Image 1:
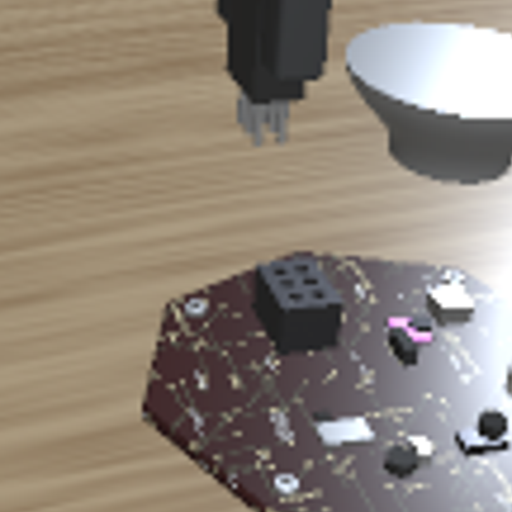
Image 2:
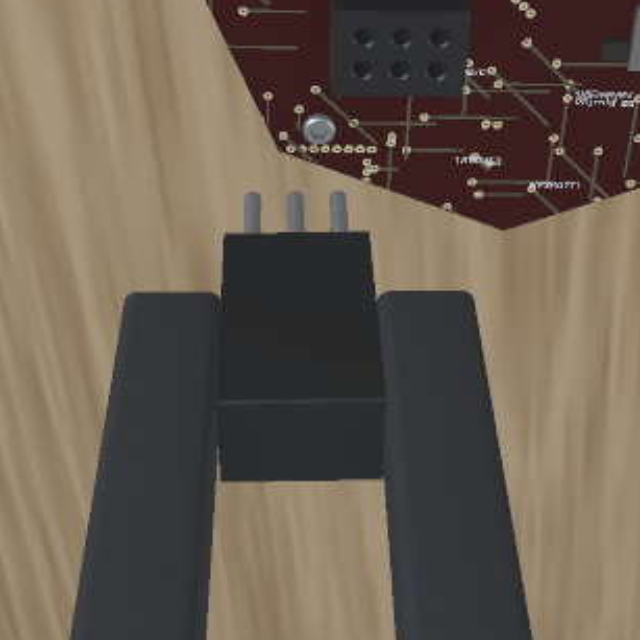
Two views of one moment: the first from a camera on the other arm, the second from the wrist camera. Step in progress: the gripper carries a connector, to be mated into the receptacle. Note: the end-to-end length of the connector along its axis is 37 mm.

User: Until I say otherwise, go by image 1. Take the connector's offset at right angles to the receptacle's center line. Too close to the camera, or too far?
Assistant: Too far.

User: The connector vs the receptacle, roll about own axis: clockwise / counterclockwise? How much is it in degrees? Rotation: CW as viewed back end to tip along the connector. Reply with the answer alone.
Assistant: Counterclockwise, 1 degree

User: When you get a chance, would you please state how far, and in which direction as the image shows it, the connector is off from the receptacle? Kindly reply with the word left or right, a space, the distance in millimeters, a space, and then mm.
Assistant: left 10.7 mm

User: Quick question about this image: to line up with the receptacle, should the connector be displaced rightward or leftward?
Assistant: It should be displaced rightward.

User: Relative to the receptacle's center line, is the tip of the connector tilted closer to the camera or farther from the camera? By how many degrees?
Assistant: 0 degrees
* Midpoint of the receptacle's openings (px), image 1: [298, 282]
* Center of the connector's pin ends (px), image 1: [260, 132]
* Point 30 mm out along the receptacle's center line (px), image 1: [311, 156]
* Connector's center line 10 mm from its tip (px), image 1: [264, 88]
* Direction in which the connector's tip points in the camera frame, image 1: [-0.03, 0.77, 0.63]
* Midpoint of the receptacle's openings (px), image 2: [400, 54]
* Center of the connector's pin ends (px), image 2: [295, 214]
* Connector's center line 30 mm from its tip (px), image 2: [300, 389]
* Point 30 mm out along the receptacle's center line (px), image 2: [418, 181]
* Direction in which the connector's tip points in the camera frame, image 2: [-0.02, -0.55, 0.83]
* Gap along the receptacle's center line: 28.9 mm
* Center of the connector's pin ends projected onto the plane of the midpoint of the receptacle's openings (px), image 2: [293, 90]
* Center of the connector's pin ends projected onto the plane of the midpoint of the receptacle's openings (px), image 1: [251, 250]
